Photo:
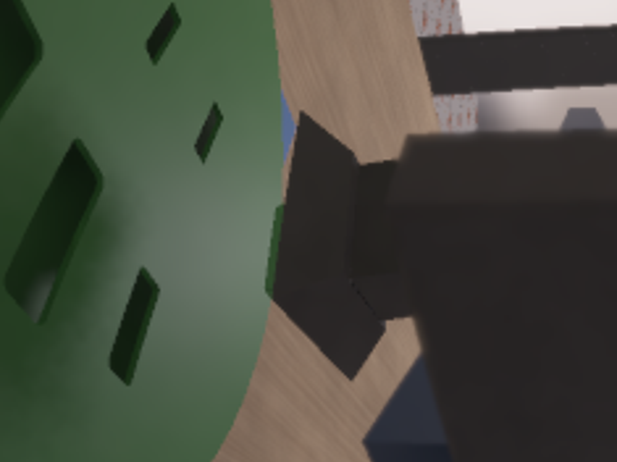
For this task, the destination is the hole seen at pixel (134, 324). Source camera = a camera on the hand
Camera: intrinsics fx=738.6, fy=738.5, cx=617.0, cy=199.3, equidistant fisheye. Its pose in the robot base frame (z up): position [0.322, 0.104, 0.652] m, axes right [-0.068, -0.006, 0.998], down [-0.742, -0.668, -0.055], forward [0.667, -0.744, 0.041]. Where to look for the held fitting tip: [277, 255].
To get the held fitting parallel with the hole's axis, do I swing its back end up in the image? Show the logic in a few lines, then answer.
Leading end at [277, 255]
20 mm back along its center line: [372, 242]
If it were straight, that would be at [374, 251]
The difference has a component of 9.1 px up in the image
At about 5.41 px/mm, that's 9.1 / 5.41 = 1.7 mm
Its back end leans asin(1.7 / 20) = 5° that way, so its leading end points down in the image
So: No
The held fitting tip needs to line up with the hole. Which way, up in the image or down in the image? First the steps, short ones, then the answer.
Leading end at [277, 255], hole at [134, 324]
Gap along the axis ≈ 18.4 mm
Pushed straight in, it lands at [196, 258]
Its miss has a component of 64.8 px up in the image
Scale that way ≈ 5.44 px/mm
Offset = 64.8 / 5.44 = 11.9 mm
So: Down
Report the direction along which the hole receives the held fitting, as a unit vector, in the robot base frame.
[0.00, 0.00, -1.00]
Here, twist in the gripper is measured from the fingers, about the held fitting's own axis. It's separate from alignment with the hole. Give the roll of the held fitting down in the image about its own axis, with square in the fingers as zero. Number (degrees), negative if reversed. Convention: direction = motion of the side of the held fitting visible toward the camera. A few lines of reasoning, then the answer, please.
Across its leading end, its midline runs from [271, 299] to [282, 214]
Square in the fingers, that would run from [265, 290] to [288, 223]
So it's rolled about 17° down in the image
So: 17
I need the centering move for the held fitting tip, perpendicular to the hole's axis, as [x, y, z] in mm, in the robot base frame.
[-23.3, 11.7, 0.0]
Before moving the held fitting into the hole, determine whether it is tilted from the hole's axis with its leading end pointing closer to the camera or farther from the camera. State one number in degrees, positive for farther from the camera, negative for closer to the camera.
1
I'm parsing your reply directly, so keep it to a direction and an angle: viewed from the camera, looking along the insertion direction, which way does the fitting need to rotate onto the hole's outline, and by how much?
clockwise 7°
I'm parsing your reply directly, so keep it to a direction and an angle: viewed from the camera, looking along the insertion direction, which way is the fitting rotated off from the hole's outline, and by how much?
counterclockwise 7°
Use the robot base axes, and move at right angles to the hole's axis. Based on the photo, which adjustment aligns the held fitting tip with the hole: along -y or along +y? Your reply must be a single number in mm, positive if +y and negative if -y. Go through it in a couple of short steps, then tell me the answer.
Move down in the image ≈ 11.9 mm, along [-0.81, -0.59, 0.00]
Move farther from the camera ≈ -23.2 mm, along [0.59, -0.81, 0.00]
y: 11.9 × -0.59 + -23.2 × -0.81 = 11.8 mm
So: 11.8
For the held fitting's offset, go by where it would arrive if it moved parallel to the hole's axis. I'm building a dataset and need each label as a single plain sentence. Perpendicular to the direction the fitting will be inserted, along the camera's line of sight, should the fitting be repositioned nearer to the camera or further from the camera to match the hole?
It should be repositioned nearer to the camera.
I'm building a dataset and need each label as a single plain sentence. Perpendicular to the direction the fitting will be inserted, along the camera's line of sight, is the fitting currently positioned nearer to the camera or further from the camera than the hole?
It is positioned further from the camera.
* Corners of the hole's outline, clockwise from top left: [141, 263], [161, 289], [129, 388], [106, 365]
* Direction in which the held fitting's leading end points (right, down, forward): [-0.99, 0.14, -0.03]
